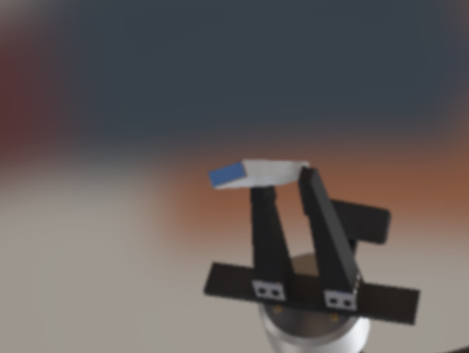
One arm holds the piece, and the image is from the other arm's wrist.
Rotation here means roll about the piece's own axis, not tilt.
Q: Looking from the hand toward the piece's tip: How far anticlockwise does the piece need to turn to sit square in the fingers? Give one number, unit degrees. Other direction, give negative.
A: 23
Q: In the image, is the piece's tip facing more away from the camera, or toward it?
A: toward
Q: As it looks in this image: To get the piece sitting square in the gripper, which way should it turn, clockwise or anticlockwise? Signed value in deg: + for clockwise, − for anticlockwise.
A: 23
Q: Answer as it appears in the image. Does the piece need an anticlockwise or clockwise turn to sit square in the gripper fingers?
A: clockwise
